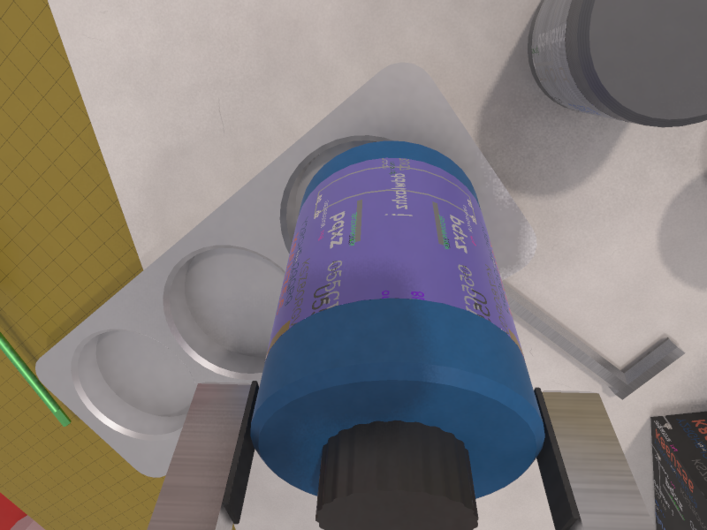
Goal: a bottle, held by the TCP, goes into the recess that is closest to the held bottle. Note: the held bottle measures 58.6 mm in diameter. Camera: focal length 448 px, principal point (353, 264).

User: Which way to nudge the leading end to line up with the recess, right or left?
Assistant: Left
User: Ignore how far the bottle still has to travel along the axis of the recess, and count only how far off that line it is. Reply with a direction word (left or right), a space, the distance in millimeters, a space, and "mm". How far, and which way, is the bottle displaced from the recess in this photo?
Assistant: right 7.4 mm
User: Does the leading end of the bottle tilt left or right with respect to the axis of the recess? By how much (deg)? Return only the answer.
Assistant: Left, 10°
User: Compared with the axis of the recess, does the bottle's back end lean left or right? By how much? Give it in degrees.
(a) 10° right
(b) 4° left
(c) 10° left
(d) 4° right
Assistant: a
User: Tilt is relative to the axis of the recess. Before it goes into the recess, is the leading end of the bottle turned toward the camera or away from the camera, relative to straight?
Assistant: toward
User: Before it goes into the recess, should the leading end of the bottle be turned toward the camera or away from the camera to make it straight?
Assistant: away
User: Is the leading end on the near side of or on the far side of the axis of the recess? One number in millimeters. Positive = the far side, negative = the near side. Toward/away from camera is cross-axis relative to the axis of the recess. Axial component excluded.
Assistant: -10.2
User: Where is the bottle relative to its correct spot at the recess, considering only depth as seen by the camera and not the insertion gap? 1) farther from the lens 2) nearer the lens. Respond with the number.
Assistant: 2
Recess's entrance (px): (364, 225)
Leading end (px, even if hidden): (388, 219)
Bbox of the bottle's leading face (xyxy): [307, 144, 471, 277]
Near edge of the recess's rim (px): (389, 145)
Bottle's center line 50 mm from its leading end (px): (391, 336)
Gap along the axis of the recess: 16.3 mm
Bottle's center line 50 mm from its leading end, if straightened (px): (373, 280)
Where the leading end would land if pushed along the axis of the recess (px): (391, 206)
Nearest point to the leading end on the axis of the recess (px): (358, 239)
